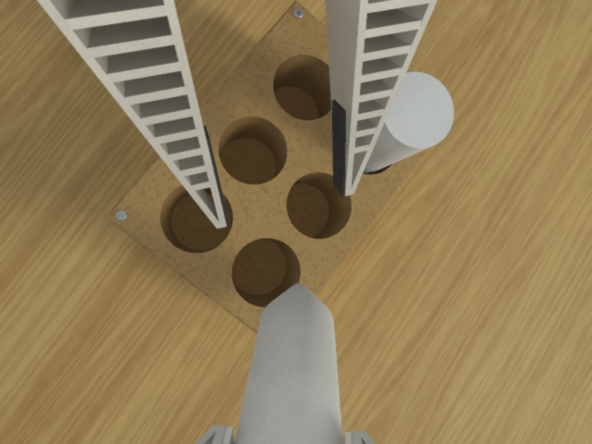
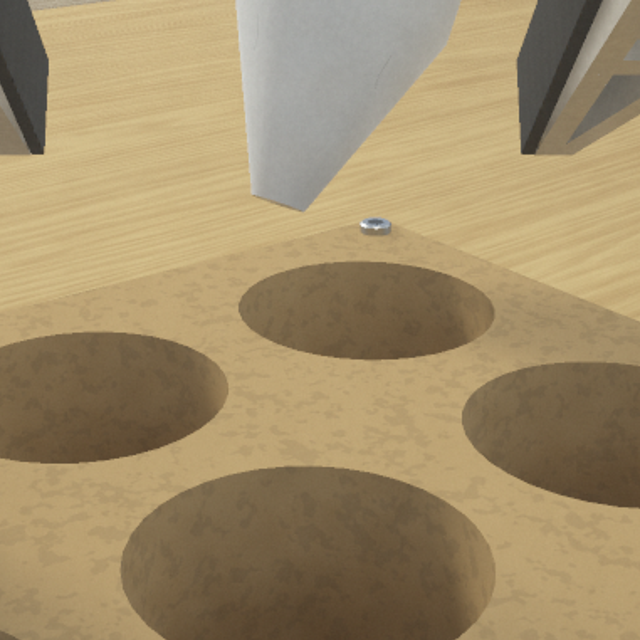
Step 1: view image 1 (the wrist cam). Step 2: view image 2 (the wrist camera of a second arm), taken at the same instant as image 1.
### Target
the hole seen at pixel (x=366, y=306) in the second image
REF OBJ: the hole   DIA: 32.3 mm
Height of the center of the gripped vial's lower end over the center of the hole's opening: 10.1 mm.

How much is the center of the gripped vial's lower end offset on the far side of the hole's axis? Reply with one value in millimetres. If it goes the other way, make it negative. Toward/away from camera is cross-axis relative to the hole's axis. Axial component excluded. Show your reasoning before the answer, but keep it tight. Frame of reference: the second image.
Leading end at [277, 203], hole at [366, 306]
Gap along the axis ≈ 10.1 mm
Pushed straight in, it lands at [278, 276]
Its miss has a component of 28.8 px away from the camera
Scale that way ≈ 2.87 px/mm
Offset = 28.8 / 2.87 = 10.0 mm
So: 10.0
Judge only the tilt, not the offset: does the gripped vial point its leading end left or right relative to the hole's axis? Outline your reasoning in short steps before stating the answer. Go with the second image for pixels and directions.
Leading end at [277, 203]
20 mm back along its center line: [325, 54]
If it were straight, that would be at [277, 46]
The difference has a component of 47.1 px right
At about 7.95 px/mm, that's 47.1 / 7.95 = 5.9 mm
Its rear end leans asin(5.9 / 20) = 17° that way, so its leading end points left
So: left
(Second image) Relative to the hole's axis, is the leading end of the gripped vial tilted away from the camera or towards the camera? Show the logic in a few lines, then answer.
If it were straight, the gripped vial would be seen about 72° from end-on
It's seen about 93° from end-on
Its rear end leans 93 - 72 = 21° away from the camera, so its leading end points towards the camera
So: towards
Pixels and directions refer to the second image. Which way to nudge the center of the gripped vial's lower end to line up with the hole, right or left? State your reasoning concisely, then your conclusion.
Leading end at [277, 203], hole at [366, 306]
Gap along the axis ≈ 10.1 mm
Pushed straight in, it lands at [278, 276]
Its miss has a component of 88.5 px left
Scale that way ≈ 7.7 px/mm
Offset = 88.5 / 7.7 = 11.5 mm
So: right
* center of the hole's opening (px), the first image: [266, 272]
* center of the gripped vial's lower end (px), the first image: [299, 290]
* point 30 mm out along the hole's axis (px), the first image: [275, 278]
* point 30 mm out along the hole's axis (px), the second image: [374, 65]
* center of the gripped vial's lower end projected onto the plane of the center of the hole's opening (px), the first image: [295, 287]
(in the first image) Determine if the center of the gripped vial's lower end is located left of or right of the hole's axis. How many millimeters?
13.5 mm right
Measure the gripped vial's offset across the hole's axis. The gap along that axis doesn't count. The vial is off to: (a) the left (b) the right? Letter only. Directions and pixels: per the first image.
b
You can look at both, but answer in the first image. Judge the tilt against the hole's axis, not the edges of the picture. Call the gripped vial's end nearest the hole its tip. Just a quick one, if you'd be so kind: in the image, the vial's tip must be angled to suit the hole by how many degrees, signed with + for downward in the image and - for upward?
+24°
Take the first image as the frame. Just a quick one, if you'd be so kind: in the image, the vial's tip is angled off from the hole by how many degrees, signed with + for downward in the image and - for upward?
-24°
